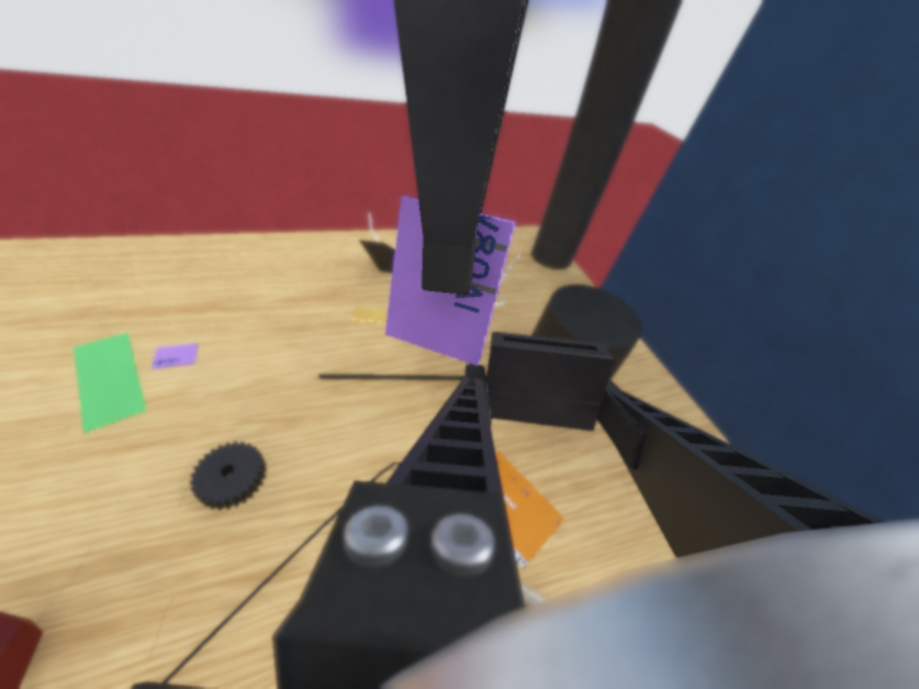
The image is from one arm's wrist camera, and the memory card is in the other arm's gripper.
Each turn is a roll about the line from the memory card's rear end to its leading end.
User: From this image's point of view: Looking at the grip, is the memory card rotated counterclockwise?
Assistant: no
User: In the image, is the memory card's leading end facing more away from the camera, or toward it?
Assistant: away
